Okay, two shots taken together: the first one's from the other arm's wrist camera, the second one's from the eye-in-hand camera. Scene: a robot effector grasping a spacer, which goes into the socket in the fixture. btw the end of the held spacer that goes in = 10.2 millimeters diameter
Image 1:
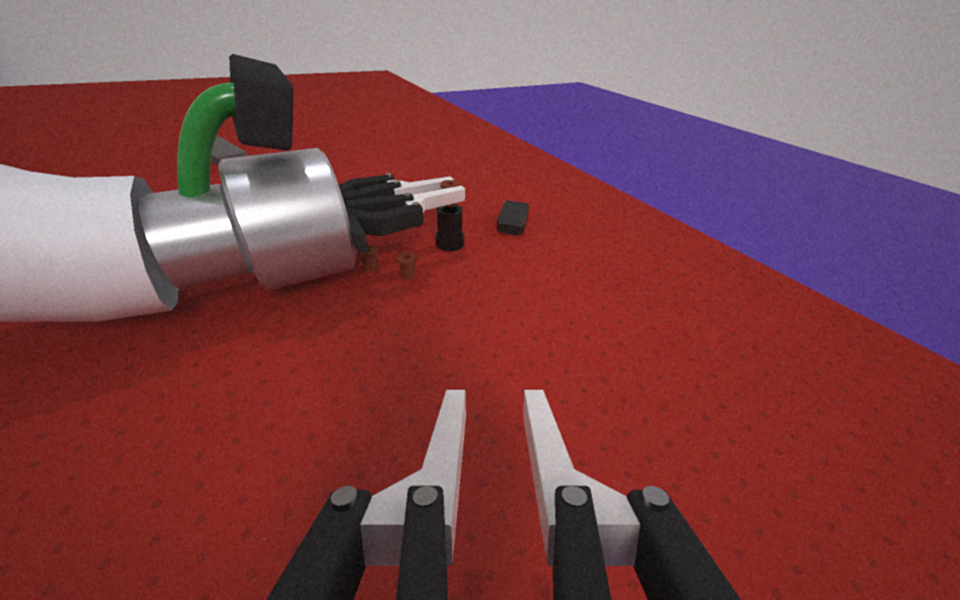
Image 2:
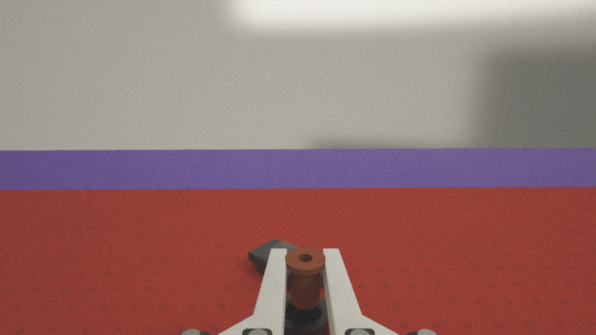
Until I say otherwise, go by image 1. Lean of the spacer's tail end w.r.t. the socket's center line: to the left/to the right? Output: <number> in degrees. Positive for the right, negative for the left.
0

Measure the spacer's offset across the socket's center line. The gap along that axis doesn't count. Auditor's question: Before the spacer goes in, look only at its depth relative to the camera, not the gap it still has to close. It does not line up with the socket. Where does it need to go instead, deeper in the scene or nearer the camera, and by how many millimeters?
Deeper in the scene, 0.8 mm

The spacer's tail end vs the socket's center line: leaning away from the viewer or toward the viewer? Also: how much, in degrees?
0°

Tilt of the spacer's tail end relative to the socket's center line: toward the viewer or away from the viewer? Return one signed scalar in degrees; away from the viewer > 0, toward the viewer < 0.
0

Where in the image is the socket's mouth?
x=449, y=208

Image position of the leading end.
x=449, y=203

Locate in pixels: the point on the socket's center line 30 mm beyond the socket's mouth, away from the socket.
x=449, y=171

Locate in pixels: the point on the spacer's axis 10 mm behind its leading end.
x=449, y=191

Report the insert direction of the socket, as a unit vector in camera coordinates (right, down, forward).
[-0.05, 0.77, 0.63]

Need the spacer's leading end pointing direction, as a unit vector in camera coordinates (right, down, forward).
[-0.05, 0.77, 0.63]

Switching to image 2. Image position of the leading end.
x=304, y=299

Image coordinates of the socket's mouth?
x=302, y=309

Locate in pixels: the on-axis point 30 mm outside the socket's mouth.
x=302, y=233

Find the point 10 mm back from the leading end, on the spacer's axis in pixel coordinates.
x=305, y=274

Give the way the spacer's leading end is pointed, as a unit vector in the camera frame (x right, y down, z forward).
[0.00, 0.96, 0.27]

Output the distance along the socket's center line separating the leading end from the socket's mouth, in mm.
4.6

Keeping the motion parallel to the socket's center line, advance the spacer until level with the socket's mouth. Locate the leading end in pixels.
x=304, y=310

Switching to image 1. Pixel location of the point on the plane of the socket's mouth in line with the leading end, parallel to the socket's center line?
x=449, y=209

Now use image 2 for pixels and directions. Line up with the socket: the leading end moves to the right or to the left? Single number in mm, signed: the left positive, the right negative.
+0.8

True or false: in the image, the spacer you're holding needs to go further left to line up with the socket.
True
